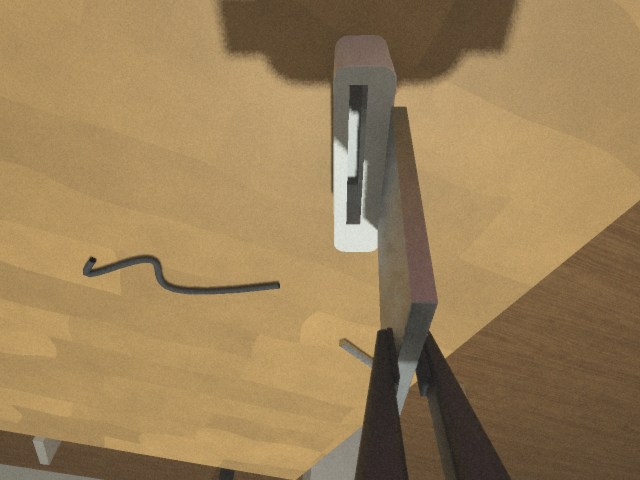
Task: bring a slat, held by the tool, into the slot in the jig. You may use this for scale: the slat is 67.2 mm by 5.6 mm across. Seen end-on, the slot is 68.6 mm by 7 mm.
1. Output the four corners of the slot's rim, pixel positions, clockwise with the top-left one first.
(349, 85), (368, 84), (360, 224), (346, 224)
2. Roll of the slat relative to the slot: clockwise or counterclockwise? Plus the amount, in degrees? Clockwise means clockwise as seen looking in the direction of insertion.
0.0°
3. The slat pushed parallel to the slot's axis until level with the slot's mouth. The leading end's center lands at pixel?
(388, 173)
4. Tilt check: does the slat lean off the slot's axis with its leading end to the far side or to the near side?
near side
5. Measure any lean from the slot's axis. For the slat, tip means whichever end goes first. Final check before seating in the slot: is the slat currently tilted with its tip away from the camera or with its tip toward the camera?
It is tilted with its tip 3.5° toward the camera.
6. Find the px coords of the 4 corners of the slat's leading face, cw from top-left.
(391, 106), (406, 106), (388, 233), (377, 232)
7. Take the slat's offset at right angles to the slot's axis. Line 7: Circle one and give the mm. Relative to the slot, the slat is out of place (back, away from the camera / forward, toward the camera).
Back, away from the camera, 7 mm
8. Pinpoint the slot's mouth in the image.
(355, 164)
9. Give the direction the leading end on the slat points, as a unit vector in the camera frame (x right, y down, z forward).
[0.08, -0.72, 0.69]
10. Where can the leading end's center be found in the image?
(389, 178)
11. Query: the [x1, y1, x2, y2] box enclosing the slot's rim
[346, 84, 368, 224]
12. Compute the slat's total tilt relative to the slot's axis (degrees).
4.5°
